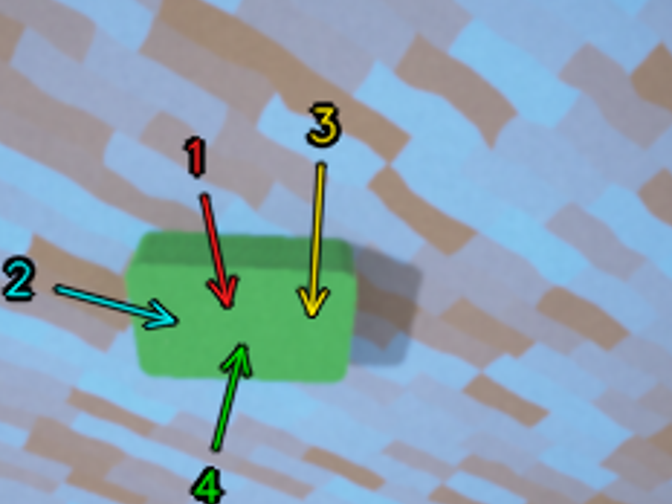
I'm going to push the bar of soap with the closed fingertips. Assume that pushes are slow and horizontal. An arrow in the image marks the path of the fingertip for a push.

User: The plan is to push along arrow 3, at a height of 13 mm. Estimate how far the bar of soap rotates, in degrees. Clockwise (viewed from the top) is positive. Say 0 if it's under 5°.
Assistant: 28
